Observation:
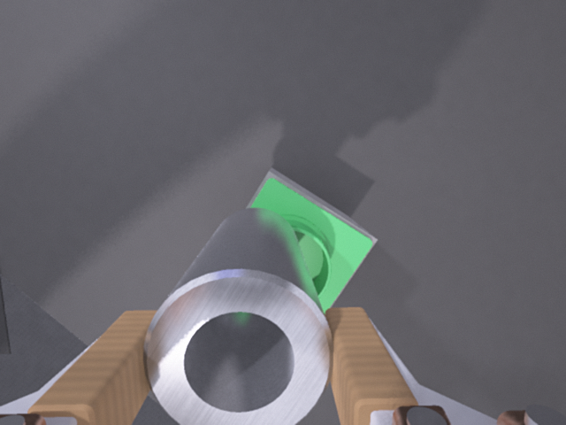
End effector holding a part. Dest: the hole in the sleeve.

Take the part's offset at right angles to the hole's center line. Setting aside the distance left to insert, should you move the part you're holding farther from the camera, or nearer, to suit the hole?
Farther

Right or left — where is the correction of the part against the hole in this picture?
Right

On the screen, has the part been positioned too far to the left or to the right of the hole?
It has been positioned too far to the left.
